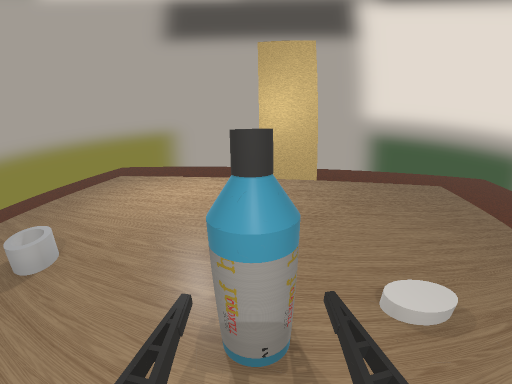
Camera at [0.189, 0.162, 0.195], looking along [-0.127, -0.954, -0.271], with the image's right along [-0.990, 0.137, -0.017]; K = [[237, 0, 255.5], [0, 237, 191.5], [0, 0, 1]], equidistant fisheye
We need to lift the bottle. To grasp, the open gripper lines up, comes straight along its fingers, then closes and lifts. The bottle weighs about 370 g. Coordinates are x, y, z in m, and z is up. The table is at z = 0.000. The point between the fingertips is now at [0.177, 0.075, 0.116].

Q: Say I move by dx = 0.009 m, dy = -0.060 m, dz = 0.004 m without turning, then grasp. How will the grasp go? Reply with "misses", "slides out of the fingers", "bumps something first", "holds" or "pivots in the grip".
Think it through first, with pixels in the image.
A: Open fingertips: [187, 239] and [279, 238]
Their height above the table: 0.119 m
Way in: a finger hits the bottle at [283, 248].
Answer: bumps something first

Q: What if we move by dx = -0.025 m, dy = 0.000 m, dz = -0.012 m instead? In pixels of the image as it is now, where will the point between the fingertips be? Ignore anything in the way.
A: [305, 310]

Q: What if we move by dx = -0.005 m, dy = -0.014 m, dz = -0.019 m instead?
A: [263, 308]

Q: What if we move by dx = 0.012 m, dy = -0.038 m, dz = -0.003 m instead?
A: [230, 266]

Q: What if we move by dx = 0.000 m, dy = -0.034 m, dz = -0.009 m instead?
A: [250, 275]
